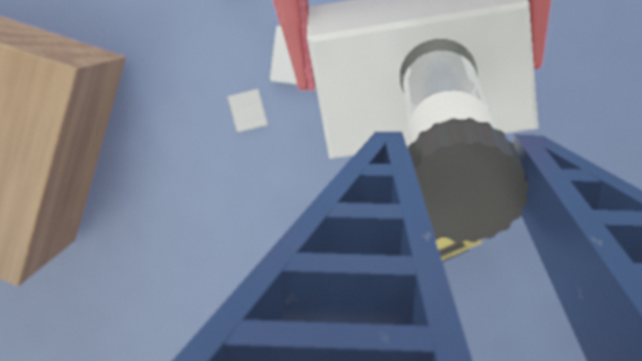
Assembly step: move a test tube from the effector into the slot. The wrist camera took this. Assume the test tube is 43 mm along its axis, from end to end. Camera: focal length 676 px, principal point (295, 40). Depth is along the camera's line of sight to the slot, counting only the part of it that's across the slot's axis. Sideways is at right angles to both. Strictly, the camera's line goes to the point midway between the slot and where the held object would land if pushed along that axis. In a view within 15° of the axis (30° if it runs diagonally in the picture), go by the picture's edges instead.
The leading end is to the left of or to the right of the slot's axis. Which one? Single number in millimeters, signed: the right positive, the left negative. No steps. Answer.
-0.3
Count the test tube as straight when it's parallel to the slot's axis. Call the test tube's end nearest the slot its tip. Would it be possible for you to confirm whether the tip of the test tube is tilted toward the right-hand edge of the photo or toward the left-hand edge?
It is tilted toward the right-hand edge.
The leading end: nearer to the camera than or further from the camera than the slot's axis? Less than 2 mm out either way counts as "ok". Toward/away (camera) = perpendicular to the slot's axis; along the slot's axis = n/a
ok
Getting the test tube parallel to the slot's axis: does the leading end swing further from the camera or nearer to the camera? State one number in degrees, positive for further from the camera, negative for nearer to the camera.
1.9
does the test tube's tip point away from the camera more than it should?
no
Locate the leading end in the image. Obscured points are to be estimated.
(439, 81)
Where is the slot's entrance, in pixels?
(438, 75)
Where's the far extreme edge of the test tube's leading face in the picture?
(451, 108)
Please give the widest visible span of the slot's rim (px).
79 px
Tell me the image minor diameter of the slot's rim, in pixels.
72 px
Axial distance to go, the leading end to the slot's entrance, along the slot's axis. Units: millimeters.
4.7 mm
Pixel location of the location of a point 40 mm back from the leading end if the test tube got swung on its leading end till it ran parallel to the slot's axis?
(479, 171)
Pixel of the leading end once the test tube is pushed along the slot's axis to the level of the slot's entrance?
(436, 74)
